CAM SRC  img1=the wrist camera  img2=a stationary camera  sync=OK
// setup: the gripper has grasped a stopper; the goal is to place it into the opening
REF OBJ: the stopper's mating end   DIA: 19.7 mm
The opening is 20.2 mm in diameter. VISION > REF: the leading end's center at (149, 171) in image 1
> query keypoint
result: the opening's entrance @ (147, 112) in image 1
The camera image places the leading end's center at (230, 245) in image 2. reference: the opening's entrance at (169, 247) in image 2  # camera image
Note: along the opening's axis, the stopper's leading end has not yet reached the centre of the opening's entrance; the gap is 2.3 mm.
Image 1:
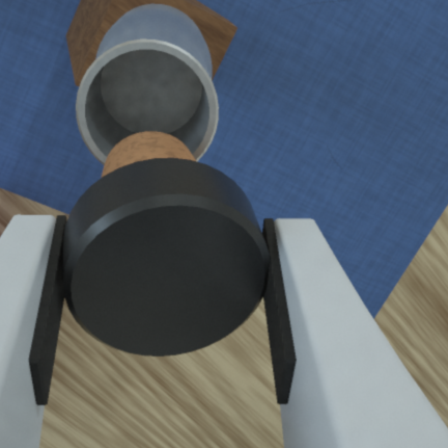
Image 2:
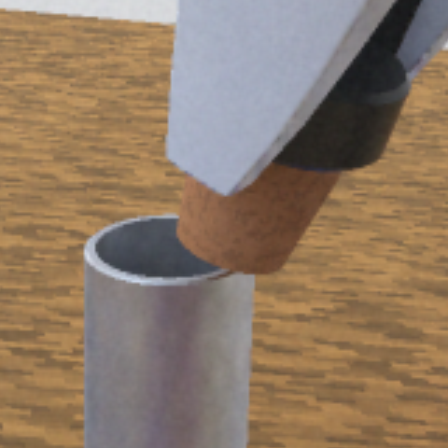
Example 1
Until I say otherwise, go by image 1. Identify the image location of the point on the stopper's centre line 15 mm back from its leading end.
(158, 224)
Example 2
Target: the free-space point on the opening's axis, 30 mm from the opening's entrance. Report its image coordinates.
(140, 158)
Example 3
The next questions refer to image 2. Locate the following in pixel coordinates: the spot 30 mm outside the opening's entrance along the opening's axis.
(174, 35)
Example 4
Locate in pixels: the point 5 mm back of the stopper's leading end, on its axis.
(242, 213)
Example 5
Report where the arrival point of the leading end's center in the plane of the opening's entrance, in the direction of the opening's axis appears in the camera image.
(229, 261)
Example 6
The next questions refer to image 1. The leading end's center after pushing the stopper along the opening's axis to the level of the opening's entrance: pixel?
(149, 168)
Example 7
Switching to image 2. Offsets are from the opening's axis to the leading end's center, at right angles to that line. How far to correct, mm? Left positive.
8.1 mm
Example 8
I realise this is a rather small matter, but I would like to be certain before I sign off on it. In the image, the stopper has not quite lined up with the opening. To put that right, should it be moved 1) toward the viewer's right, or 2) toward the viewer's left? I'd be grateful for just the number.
2
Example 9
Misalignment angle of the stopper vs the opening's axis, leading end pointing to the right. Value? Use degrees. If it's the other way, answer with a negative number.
-17
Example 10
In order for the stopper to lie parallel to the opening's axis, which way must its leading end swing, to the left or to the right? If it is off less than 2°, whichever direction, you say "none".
right
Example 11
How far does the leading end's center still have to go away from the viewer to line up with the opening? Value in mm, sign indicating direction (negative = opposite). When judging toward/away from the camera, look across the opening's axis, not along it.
4.6
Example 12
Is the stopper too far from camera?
No
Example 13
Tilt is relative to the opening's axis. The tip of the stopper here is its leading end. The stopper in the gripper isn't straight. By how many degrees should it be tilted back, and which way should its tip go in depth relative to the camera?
3°, tip toward the camera
